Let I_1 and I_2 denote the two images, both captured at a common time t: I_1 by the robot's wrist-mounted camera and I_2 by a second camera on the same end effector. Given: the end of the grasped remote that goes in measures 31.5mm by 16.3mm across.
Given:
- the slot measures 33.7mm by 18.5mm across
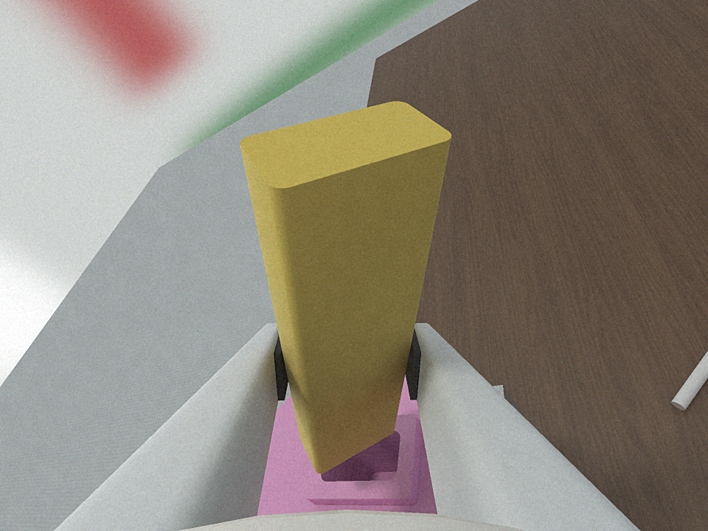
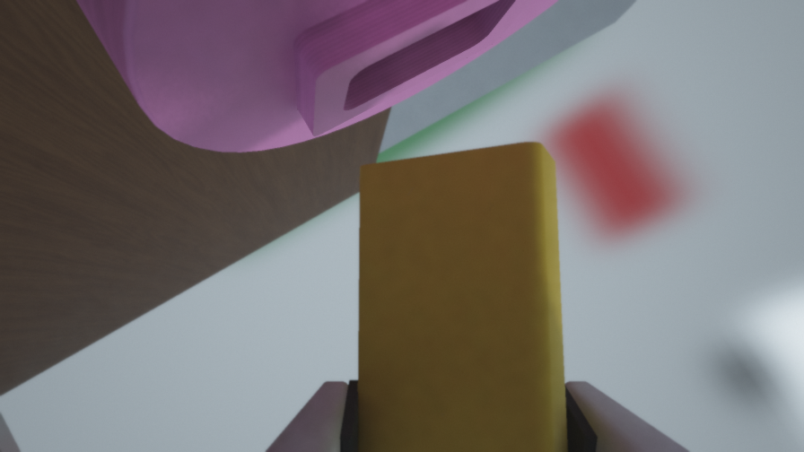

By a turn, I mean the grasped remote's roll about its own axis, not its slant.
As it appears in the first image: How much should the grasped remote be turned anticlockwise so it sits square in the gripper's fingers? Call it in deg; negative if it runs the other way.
-29

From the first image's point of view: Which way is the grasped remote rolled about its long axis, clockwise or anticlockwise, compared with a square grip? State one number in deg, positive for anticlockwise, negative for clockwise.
29

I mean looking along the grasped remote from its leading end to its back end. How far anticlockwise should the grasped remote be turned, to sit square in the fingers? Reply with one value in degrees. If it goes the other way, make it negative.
29
